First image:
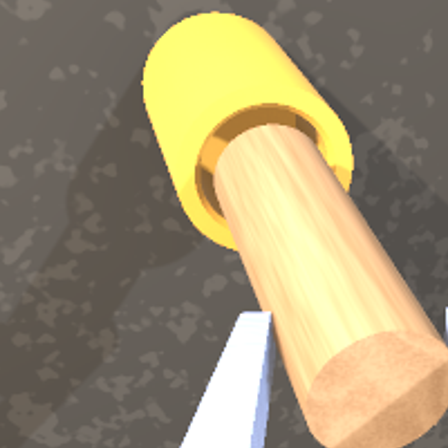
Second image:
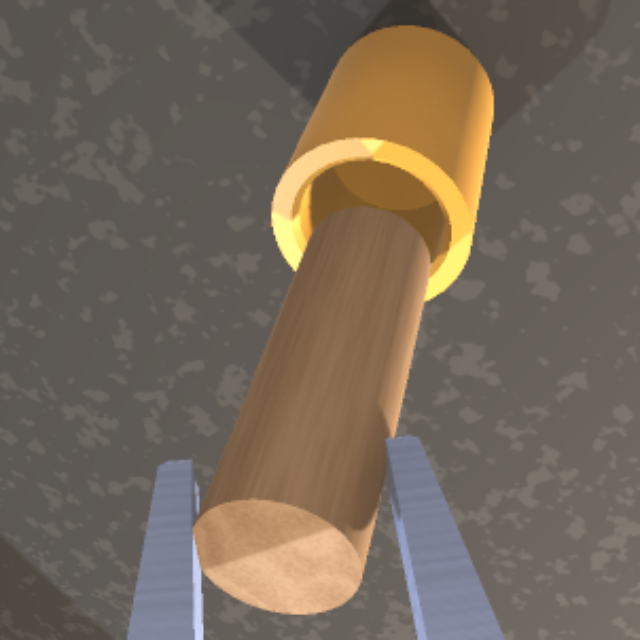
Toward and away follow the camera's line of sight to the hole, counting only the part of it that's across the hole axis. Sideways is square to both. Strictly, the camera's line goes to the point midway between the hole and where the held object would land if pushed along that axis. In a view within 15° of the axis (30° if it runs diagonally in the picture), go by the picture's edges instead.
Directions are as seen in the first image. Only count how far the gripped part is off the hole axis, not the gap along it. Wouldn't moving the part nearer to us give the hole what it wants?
No
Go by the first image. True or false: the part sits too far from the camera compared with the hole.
False
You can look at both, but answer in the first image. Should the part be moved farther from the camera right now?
Yes
